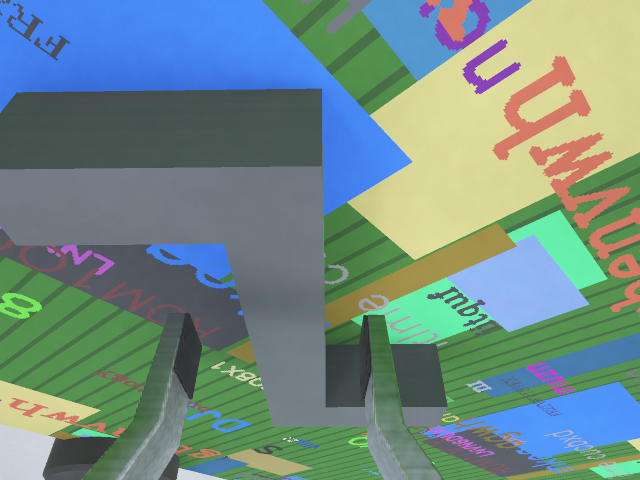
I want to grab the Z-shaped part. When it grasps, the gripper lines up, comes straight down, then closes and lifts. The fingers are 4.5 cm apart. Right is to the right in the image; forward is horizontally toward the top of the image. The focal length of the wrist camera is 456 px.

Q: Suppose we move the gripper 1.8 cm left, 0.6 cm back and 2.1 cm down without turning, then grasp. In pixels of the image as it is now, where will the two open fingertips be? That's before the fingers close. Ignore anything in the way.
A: [156, 280] and [299, 281]

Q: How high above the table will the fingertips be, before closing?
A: 1.5 cm

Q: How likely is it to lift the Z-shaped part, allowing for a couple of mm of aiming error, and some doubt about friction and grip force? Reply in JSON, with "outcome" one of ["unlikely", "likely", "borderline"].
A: {"outcome": "unlikely"}

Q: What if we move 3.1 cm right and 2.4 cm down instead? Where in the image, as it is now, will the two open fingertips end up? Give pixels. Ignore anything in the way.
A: [309, 262] and [455, 264]

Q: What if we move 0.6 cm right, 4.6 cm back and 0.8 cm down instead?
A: [241, 374] and [366, 375]

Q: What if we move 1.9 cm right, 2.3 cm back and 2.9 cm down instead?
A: [276, 289] and [403, 291]

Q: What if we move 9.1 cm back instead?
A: [240, 437] and [346, 438]

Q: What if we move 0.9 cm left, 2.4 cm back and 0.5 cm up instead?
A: [181, 382] and [328, 384]
